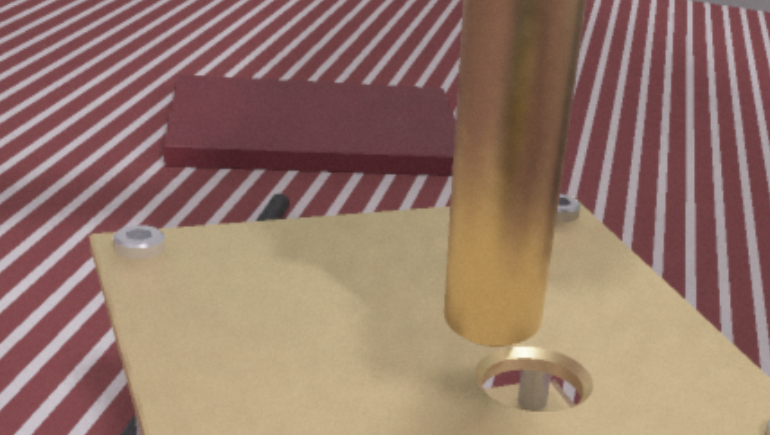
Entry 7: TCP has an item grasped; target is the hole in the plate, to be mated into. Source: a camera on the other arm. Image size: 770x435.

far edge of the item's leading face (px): (496, 294)
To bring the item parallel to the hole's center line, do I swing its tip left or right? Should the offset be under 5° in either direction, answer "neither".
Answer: neither
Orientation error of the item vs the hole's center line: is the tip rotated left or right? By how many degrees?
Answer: 0°
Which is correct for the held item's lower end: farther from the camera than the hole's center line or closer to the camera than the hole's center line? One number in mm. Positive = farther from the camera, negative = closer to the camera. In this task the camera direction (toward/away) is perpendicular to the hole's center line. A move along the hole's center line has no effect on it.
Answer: 2.1
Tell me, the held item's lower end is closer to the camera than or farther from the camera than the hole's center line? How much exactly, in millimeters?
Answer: farther, 2.1 mm
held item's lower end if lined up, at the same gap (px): (540, 335)
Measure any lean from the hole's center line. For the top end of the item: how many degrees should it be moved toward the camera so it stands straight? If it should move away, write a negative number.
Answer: -9°
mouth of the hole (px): (534, 377)
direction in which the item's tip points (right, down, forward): [-0.11, 0.74, 0.66]
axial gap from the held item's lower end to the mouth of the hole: 5.7 mm
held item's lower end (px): (492, 319)
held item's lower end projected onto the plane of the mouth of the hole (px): (488, 362)
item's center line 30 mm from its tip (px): (517, 75)
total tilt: 9°
